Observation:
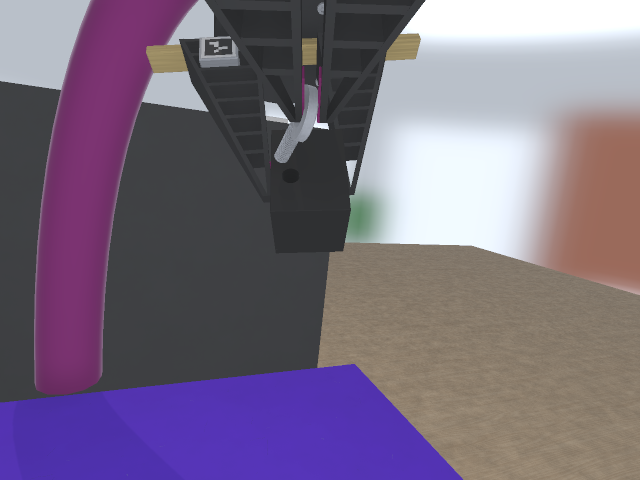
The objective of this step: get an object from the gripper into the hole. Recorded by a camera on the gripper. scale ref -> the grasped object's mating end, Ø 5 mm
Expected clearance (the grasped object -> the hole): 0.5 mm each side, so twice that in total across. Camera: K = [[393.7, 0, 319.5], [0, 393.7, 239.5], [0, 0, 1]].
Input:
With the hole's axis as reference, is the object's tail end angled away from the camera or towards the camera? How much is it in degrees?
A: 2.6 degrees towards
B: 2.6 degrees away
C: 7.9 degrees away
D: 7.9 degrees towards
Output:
A
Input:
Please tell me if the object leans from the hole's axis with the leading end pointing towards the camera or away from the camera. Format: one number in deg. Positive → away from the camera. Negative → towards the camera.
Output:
2.6
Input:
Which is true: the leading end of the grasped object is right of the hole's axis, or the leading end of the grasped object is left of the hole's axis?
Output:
left
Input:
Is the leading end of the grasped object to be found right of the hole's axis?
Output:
no
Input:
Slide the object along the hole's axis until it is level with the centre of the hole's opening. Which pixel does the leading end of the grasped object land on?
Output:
(281, 160)
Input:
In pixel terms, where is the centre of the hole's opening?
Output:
(290, 175)
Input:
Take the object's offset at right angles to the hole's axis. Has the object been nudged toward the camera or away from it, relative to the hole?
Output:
Away from it
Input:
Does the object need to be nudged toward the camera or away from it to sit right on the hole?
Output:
Toward it
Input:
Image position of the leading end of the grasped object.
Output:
(281, 157)
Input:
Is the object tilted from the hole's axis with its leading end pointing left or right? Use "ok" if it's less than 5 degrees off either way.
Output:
left
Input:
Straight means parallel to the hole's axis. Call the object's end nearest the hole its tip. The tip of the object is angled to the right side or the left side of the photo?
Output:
It is angled to the left side.
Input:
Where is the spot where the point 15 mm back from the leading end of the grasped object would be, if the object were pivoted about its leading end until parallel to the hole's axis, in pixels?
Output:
(278, 124)
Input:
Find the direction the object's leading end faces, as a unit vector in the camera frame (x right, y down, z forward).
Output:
[-0.40, 0.44, 0.81]
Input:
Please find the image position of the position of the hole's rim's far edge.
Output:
(290, 168)
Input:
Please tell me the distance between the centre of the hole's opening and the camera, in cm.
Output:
13.3 cm
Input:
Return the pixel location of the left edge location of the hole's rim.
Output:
(281, 176)
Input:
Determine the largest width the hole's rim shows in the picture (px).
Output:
18
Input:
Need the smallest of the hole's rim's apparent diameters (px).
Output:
14
